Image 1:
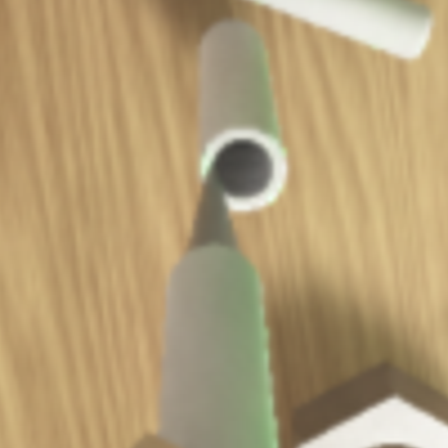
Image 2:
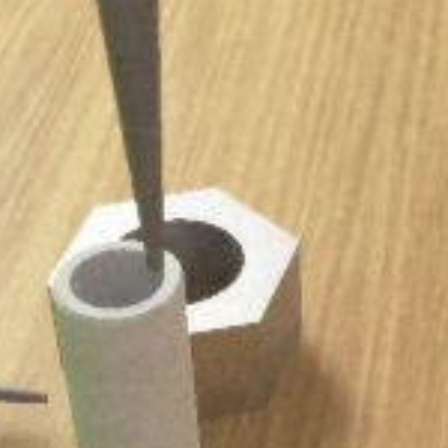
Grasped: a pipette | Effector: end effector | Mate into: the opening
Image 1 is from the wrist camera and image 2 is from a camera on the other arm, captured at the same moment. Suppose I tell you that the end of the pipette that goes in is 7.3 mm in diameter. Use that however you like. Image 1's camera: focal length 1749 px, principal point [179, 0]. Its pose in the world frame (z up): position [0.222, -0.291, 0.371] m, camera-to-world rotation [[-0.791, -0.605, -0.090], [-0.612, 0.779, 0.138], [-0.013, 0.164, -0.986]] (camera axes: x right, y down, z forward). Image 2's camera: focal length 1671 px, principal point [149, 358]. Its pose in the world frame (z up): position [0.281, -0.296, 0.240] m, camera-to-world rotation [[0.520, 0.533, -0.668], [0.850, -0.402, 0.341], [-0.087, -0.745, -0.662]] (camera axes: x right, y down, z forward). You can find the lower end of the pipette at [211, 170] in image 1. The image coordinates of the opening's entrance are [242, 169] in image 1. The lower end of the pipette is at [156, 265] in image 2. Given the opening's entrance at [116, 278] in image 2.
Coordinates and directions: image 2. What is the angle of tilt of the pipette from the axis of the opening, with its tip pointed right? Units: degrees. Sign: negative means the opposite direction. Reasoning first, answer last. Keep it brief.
Tip at [156, 265]
20 mm back along its center line: [133, 56]
If it were straight, that would be at [133, 56]
The difference has a component of 0.0 px left
At about 13.39 px/mm, that's 0.0 / 13.39 = 0.0 mm
Its back end leans asin(0.0 / 20) = 0° that way
Final answer: 0
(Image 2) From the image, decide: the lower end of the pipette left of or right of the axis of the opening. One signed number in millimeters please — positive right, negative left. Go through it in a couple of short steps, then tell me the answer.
Tip at [156, 265], opening at [116, 278]
Gap along the axis ≈ 2.5 mm
Pushed straight in, it lands at [158, 289]
Its miss has a component of 40.3 px right
Scale that way ≈ 11.89 px/mm
Offset = 40.3 / 11.89 = 3.4 mm
Final answer: 3.4
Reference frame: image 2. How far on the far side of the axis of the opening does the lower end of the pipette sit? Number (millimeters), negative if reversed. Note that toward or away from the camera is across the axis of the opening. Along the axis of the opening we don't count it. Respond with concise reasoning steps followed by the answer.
Image 2: tip at [156, 265], opening at [116, 278]
Image 1: tip at [211, 170], opening at [242, 169]
Let g be the gap along the axis, d the offset away from image 2's camera, and s the offset to the right in image 2
s ≈ 3.4 mm
In image 2 it looks 0.6 mm out along the axis: 0.78 g + 0.62 d - 0.01 s = 0.6
In image 1 it looks -0.1 mm out along the axis: 0.26 g + 0.91 d + 0.34 s = -0.1
Solving: g = 2.5 mm, d = -2.1 mm
Final answer: -2.1
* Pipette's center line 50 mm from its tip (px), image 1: [214, 302]
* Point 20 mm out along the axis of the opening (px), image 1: [246, 213]
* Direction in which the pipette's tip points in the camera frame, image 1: [0.01, -0.16, 0.99]
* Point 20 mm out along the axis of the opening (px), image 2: [90, 75]
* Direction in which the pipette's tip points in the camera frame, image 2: [0.09, 0.74, 0.66]
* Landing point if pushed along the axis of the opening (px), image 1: [211, 165]
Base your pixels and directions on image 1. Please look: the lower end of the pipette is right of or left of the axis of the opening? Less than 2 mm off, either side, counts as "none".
Left
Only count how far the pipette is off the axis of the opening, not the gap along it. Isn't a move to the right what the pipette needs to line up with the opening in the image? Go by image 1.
Yes
